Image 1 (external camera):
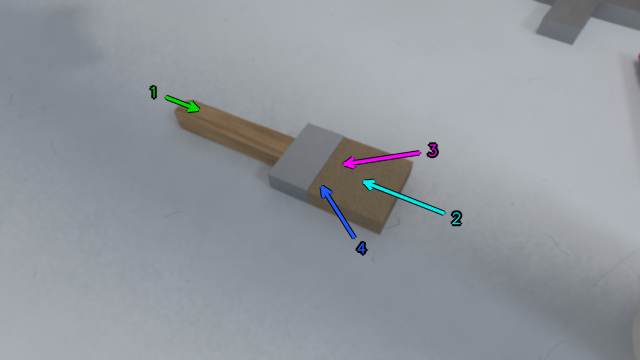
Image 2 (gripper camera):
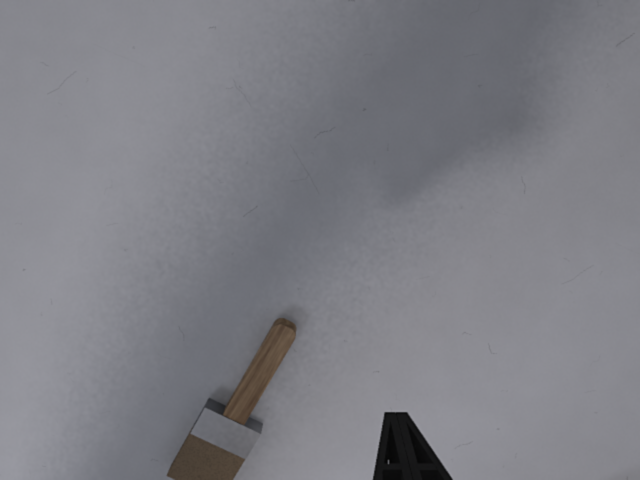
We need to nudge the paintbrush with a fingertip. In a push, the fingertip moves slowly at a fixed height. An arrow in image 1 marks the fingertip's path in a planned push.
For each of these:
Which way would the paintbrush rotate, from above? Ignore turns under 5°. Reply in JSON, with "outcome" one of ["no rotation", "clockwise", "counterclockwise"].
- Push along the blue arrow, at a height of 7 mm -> {"outcome": "counterclockwise"}
